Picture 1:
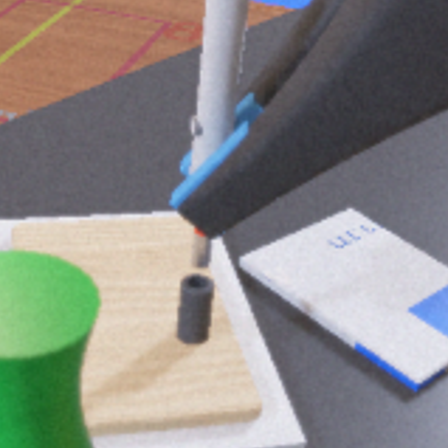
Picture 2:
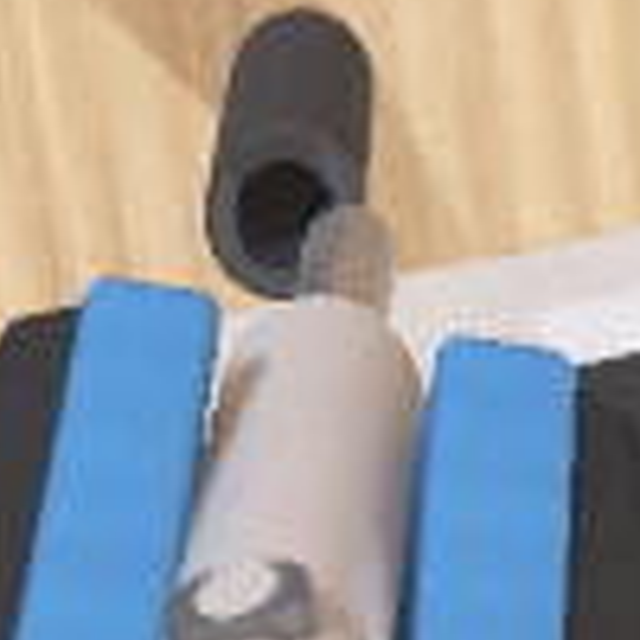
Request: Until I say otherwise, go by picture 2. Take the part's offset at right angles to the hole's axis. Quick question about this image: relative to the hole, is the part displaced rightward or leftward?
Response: It's displaced rightward.
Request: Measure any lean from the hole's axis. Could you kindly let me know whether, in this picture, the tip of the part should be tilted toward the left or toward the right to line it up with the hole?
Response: The tip should be tilted toward the left.
